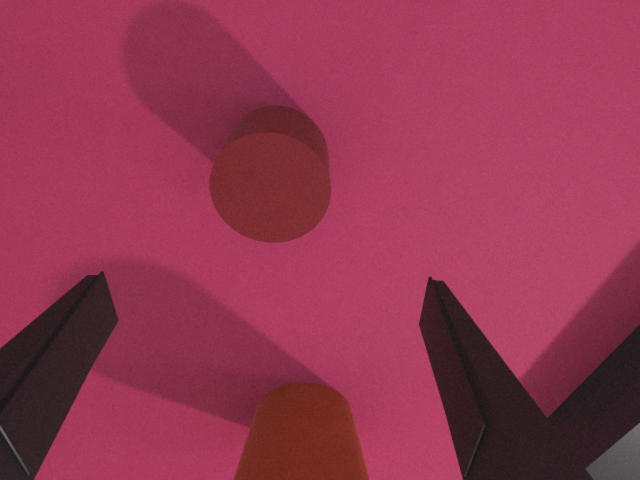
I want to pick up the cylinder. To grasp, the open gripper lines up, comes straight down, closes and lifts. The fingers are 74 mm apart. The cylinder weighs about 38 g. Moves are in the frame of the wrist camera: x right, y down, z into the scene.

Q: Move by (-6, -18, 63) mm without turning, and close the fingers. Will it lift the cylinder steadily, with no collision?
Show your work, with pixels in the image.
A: Open fingertips: (176, 228) and (367, 231)
Their height above the table: 20 mm
Way in: clear.
The fingers overlap it by 12 mm from their tips.
They only catch its edge, so the first finger pushes it aside.
Answer: No

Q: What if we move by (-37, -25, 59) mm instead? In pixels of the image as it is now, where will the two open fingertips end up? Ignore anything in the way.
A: (91, 210) and (287, 213)

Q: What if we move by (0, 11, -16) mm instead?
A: (70, 365) and (443, 369)

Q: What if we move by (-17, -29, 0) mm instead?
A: (38, 172) and (350, 179)

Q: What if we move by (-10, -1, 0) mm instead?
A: (70, 294) and (382, 298)

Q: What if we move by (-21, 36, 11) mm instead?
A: (52, 429) and (334, 431)

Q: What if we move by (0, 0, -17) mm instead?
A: (70, 308) and (443, 313)
